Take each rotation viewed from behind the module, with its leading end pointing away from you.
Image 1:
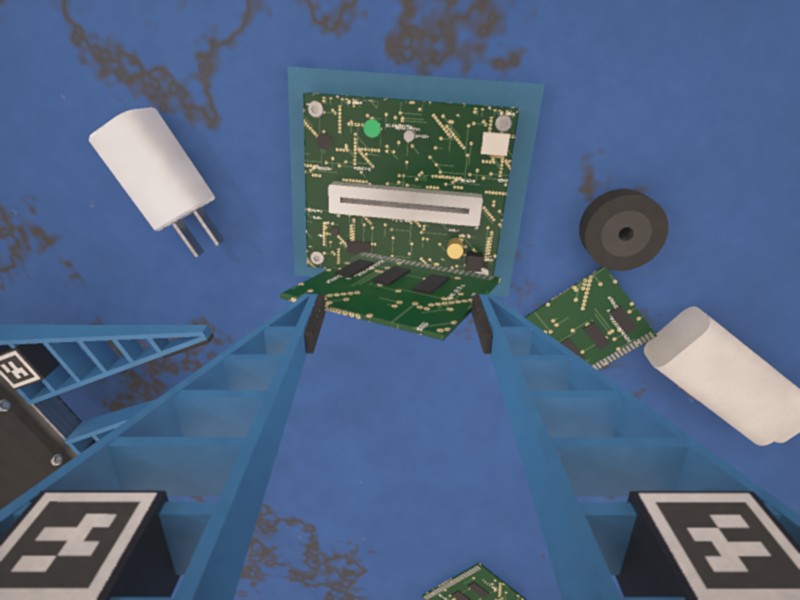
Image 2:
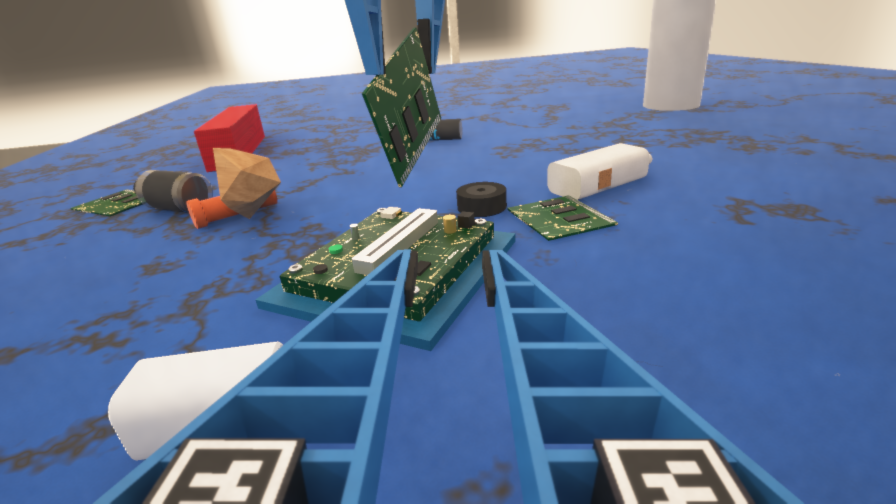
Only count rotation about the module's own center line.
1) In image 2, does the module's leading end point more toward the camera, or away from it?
Away
